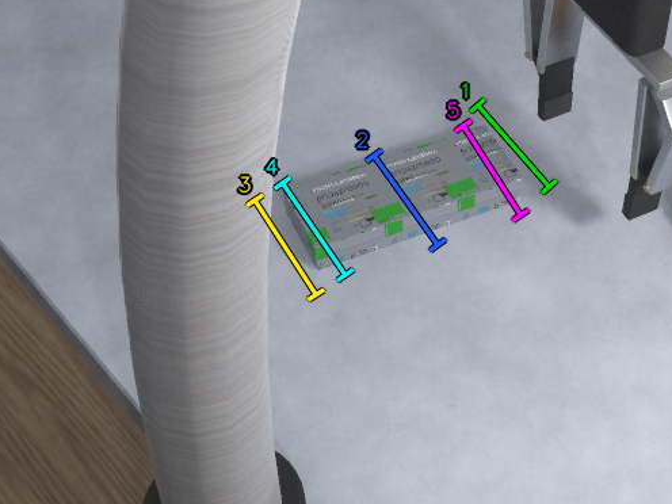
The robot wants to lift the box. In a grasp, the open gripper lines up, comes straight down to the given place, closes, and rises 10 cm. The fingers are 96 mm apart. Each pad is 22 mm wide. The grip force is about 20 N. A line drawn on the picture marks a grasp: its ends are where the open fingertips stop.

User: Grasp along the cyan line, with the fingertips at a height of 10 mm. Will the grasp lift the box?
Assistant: Yes
